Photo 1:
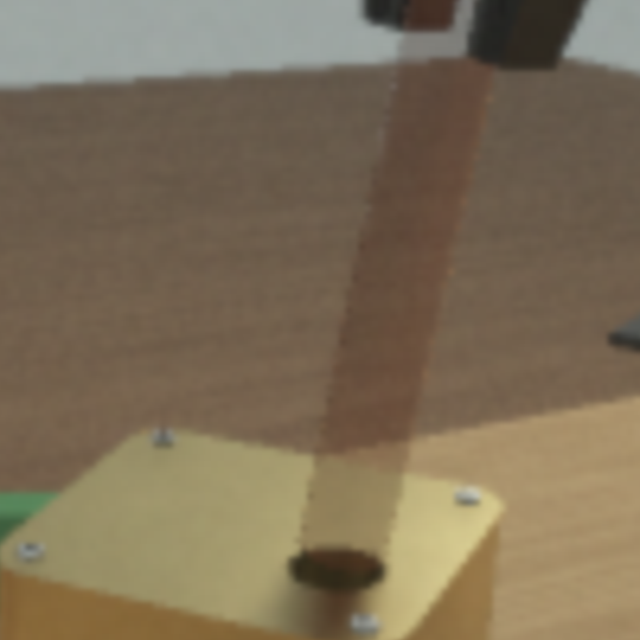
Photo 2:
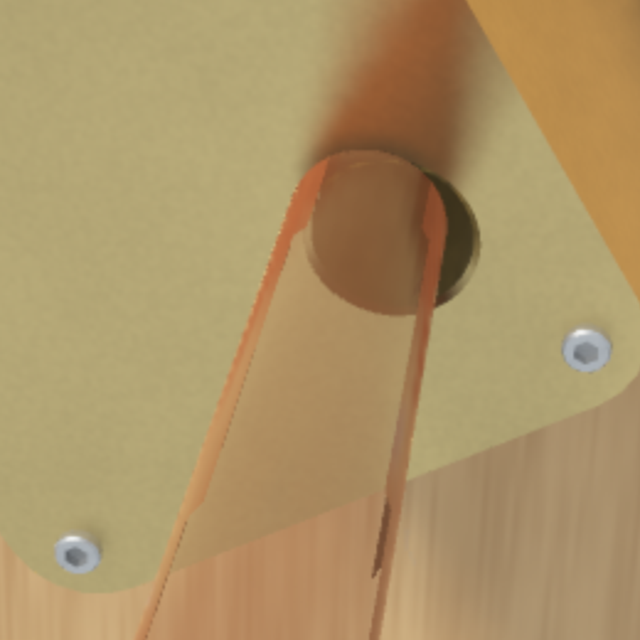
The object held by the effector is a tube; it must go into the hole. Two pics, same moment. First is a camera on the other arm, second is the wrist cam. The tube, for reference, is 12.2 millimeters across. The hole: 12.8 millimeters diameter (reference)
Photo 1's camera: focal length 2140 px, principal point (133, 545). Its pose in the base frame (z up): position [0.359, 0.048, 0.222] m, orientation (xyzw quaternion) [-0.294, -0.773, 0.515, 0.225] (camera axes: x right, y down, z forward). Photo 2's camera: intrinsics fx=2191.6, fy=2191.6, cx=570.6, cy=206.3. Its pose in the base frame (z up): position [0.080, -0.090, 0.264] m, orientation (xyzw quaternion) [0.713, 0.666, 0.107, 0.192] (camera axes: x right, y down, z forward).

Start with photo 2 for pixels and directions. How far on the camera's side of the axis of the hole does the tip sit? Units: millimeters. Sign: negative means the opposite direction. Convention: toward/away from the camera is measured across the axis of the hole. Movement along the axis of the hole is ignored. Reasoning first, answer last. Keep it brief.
Photo 2: tip at (368, 220), hole at (391, 239)
Photo 1: tip at (341, 554), hole at (336, 568)
Let g be the gap along the axis, d the offset away from photo 2's camera, and s the offset to the right in photo 2
s ≈ -2.1 mm
In photo 2 it looks -0.9 mm out along the axis: 0.51 g + 0.86 d + 0.01 s = -0.9
In photo 1 it looks 2.0 mm out along the axis: 0.9 g - 0.2 d - 0.39 s = 2.0
Solving: g = 1.0 mm, d = -1.6 mm
=> 1.6
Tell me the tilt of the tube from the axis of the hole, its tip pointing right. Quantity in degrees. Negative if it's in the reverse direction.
-1
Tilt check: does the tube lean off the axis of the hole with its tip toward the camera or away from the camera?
Away
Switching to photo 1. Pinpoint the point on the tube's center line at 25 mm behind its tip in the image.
(377, 384)
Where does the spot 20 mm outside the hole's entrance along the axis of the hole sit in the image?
(345, 433)
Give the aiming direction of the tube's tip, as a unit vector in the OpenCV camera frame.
[-0.16, 0.90, 0.40]
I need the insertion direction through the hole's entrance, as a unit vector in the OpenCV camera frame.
[-0.01, 0.90, 0.43]
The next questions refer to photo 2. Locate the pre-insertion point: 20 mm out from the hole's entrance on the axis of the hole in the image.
(351, 380)
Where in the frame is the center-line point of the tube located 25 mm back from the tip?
(332, 357)
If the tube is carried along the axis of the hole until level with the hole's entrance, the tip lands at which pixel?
(369, 214)
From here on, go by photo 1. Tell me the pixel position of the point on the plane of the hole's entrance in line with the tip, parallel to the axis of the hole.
(340, 560)
